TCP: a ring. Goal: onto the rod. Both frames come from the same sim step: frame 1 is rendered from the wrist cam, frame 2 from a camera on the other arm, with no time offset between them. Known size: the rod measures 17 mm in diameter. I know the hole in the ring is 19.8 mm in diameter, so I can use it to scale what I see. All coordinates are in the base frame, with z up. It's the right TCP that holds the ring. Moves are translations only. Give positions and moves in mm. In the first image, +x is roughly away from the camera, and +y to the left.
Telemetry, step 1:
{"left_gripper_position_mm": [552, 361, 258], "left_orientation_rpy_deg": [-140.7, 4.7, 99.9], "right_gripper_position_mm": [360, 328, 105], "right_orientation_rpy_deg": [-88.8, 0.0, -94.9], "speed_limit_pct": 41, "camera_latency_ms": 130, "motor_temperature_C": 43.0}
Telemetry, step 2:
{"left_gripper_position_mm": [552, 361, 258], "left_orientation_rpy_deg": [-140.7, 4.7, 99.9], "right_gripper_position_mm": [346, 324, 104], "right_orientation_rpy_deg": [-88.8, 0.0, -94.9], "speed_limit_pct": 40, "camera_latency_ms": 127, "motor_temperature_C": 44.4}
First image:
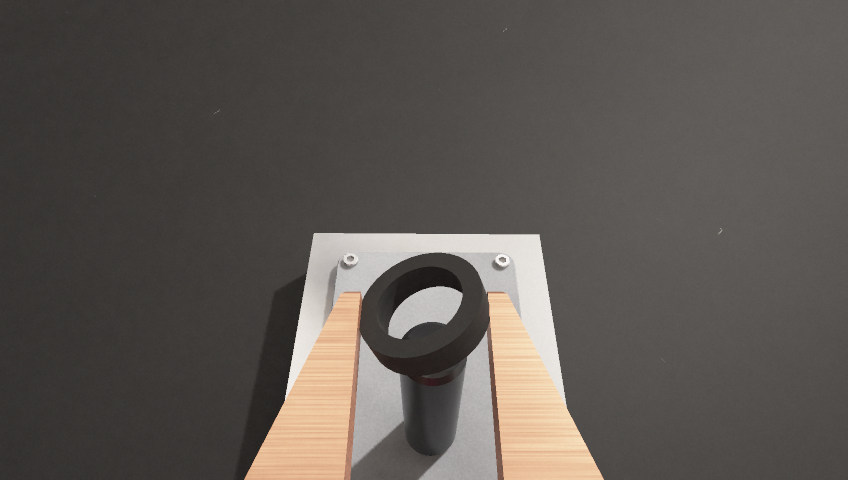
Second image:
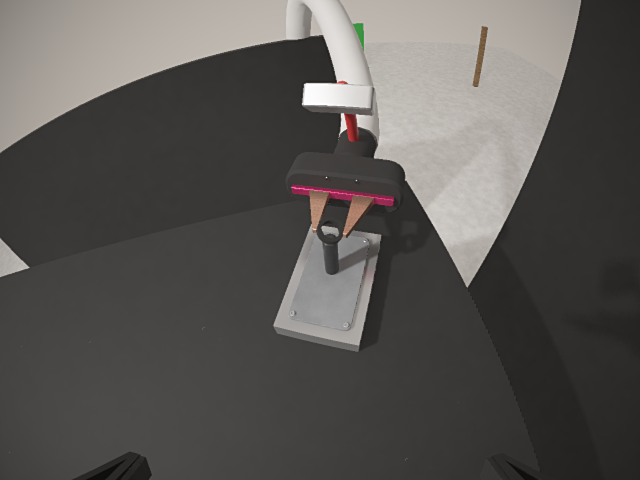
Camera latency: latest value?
127 ms

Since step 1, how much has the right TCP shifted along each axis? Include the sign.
[-14, -4, -1]

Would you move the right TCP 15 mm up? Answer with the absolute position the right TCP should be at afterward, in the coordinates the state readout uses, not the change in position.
[346, 324, 119]
